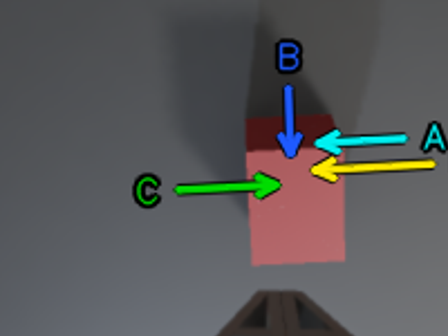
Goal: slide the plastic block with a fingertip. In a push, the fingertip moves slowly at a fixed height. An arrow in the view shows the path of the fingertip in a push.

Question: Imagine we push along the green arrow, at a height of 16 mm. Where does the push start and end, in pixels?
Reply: From [178, 190] to [276, 184]

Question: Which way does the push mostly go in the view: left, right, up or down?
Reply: right

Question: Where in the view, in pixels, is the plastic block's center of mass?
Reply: [293, 187]

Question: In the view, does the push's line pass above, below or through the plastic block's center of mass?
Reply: Through it

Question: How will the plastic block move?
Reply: It slides along with almost no turn.
